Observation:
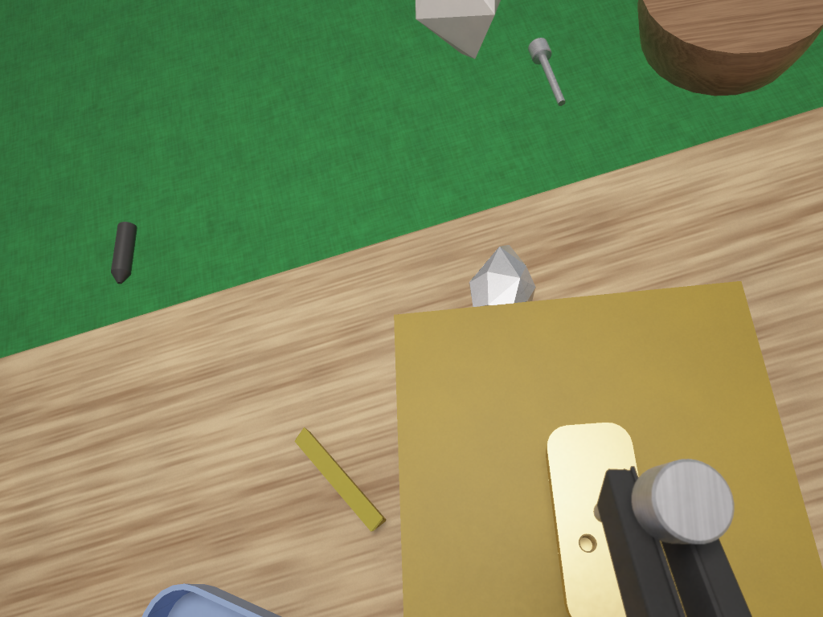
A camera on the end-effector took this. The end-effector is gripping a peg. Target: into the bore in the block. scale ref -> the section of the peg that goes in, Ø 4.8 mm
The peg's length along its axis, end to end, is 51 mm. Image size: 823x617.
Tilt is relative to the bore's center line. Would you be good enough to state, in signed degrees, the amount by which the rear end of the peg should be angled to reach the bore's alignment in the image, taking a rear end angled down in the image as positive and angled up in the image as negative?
-4°

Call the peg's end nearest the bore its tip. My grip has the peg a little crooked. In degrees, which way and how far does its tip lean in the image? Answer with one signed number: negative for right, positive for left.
8°

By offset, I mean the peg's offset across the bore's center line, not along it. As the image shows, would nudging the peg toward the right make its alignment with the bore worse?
No

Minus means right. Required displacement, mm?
-5.2 mm

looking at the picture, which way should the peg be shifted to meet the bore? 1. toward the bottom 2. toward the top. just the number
1
